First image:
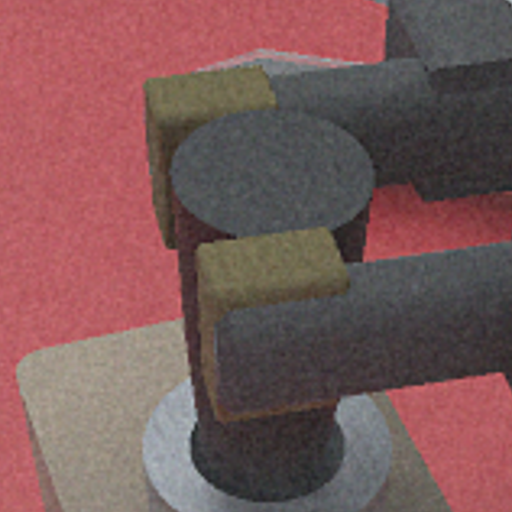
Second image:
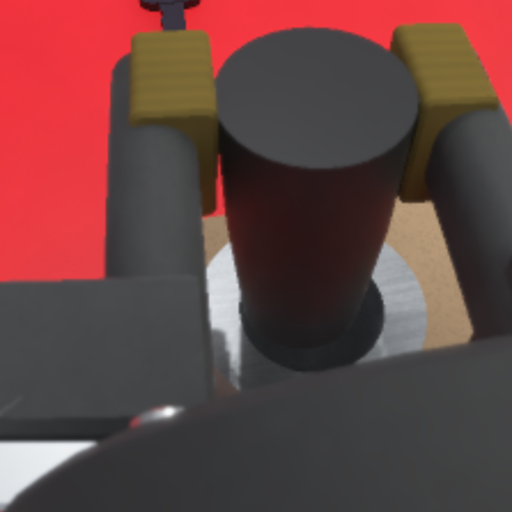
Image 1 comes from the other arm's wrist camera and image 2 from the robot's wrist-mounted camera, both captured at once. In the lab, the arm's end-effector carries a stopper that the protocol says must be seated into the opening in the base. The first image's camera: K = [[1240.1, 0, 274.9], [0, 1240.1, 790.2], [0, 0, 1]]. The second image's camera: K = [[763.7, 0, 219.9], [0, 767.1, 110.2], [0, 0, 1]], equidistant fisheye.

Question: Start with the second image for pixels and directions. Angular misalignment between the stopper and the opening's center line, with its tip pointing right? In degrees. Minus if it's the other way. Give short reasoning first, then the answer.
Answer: Tip at (301, 296)
30 mm back along its center line: (311, 160)
If it were straight, that would be at (321, 158)
The difference has a component of 9.6 px left
At about 8.37 px/mm, that's 9.6 / 8.37 = 1.1 mm
Its upper end leans asin(1.1 / 30) = 2° that way, so its tip points right
Final answer: 2
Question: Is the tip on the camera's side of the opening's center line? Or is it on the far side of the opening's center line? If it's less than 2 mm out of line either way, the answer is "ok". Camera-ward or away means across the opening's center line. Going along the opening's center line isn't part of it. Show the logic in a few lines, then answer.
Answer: The second image: tip at (301, 296), opening at (312, 308)
The first image: tip at (264, 442), opening at (267, 444)
Let g be the gap along the axis, d the offset away from the second image's camera, and s the offset to the right in the second image
s ≈ -1.9 mm
In the second image it looks 1.5 mm out along the axis: 0.54 g + 0.84 d + 0.01 s = 1.5
In the first image it looks 0.3 mm out along the axis: 0.72 g + 0.04 d + 0.69 s = 0.3
Solving: g = 2.2 mm, d = 0.4 mm
Final answer: ok
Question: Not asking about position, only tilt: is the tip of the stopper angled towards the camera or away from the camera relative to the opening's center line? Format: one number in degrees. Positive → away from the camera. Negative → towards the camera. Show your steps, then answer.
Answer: Tip at (301, 296)
30 mm back along its center line: (311, 160)
If it were straight, that would be at (321, 158)
The difference has a component of 3.5 px towards the camera
At about 6.11 px/mm, that's 3.5 / 6.11 = 0.6 mm
Its upper end leans asin(0.6 / 30) = 1° that way, so its tip points away from the camera
Final answer: 1
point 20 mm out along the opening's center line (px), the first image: (268, 327)
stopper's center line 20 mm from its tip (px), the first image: (268, 326)
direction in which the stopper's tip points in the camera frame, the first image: [-0.03, 0.47, 0.88]
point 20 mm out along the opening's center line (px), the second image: (326, 226)
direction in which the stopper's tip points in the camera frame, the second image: [0.04, 0.72, 0.69]
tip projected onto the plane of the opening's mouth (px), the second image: (300, 304)
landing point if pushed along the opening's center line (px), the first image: (264, 454)
